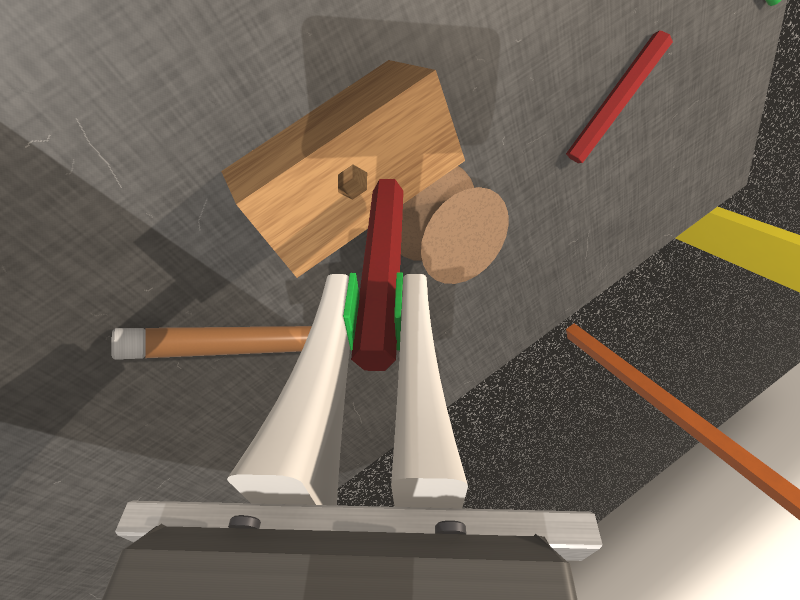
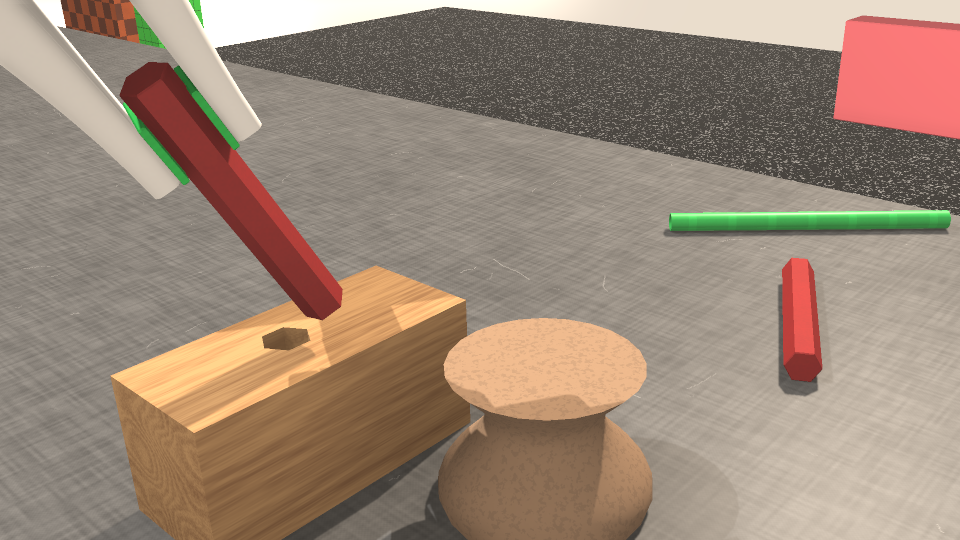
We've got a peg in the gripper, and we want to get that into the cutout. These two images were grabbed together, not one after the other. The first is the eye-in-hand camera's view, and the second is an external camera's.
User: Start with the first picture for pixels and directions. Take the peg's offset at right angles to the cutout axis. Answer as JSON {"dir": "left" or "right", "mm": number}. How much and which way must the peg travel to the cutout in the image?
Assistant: {"dir": "left", "mm": 10.7}
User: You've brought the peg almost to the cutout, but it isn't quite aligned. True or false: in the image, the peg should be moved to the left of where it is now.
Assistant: True
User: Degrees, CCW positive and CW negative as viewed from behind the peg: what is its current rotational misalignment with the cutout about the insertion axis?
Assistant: -20°
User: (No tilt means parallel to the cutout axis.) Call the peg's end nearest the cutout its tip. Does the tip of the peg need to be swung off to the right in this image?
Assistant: No.
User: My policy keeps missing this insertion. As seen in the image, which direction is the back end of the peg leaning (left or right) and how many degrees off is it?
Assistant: Left, 27 degrees
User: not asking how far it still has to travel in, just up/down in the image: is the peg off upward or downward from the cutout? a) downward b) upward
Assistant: a
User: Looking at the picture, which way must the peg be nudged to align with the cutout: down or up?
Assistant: Up
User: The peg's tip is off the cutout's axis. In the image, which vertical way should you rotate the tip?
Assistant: Down
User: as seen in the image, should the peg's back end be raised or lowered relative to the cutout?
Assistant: it should be raised.
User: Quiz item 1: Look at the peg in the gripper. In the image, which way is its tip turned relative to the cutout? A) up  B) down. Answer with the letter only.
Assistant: A
